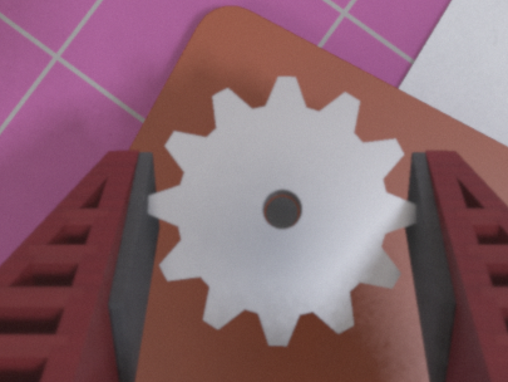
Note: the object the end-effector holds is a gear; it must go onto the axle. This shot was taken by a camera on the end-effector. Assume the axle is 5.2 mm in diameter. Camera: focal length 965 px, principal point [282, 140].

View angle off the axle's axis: 2°
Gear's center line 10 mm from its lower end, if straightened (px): [281, 210]
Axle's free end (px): [282, 212]
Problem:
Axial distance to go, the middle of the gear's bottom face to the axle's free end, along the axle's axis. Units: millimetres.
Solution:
Can't tell exactly from nearly end-on: about 0 to 14 mm. A look from the side would settle it.
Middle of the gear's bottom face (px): [281, 212]
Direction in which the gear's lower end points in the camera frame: [0.00, 0.10, 0.99]
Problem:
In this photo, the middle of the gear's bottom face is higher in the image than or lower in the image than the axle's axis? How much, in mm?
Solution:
0 mm
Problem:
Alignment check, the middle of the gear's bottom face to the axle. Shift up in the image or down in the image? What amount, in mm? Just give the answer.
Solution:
0 mm
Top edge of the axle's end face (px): [282, 196]
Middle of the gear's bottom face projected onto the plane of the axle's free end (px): [281, 213]
